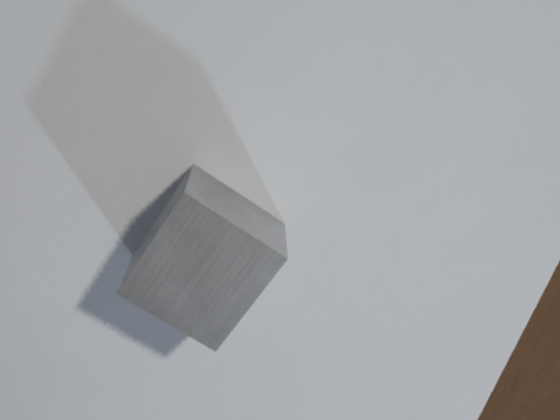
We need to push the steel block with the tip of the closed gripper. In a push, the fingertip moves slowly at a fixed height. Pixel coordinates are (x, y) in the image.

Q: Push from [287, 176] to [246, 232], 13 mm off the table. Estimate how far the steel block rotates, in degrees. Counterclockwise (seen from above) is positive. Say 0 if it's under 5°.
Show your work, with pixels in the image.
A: In the image, it goes mostly down.
The center of mass is at [204, 257]. Projected to the push's height, it's at [205, 251].
The push's line passes right of the center of mass.
Pushing down, right of the center of mass, turns it clockwise.
Answer: -7
